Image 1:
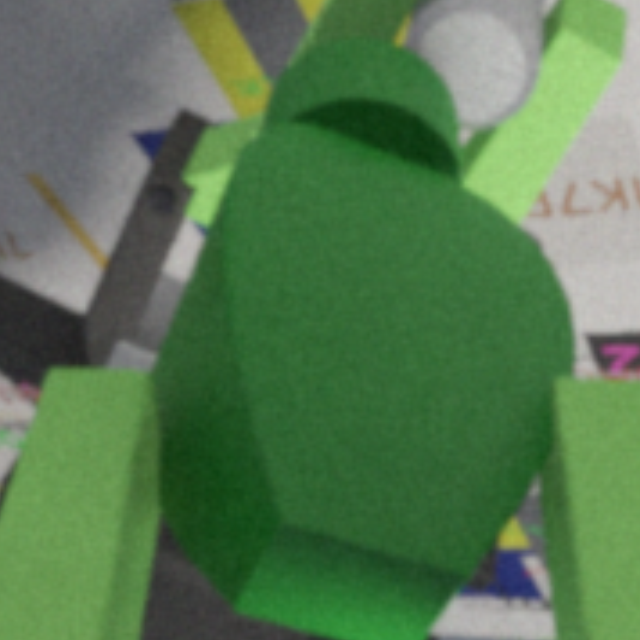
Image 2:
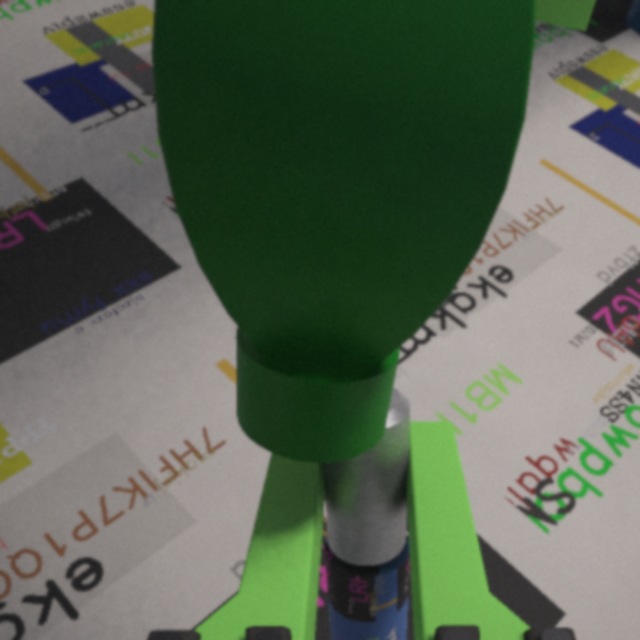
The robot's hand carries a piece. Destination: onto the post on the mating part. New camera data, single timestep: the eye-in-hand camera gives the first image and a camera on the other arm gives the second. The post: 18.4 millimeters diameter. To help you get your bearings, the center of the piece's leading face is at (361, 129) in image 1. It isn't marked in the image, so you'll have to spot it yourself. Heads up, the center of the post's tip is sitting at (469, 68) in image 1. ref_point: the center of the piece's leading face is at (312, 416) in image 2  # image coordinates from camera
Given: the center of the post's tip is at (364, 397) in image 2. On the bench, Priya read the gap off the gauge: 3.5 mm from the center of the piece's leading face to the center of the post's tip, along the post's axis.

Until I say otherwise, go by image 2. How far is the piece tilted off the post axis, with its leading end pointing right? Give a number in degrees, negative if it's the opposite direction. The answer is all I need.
-8

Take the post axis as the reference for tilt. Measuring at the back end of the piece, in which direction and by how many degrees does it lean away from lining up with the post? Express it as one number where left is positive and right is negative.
-8°

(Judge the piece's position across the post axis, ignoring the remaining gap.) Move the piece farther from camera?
Yes

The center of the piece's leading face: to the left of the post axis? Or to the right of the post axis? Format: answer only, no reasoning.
left

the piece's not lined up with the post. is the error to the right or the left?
to the left

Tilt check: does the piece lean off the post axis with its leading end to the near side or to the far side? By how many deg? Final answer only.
3° to the far side
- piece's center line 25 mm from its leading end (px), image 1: (358, 240)
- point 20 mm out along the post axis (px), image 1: (458, 133)
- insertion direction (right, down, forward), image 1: [0.11, -0.63, 0.77]
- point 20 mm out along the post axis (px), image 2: (362, 297)
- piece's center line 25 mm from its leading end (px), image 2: (325, 279)
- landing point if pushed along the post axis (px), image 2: (313, 433)
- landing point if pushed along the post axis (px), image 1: (364, 118)

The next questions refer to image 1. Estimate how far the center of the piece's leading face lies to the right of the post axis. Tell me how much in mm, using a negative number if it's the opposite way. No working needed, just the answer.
-11.9
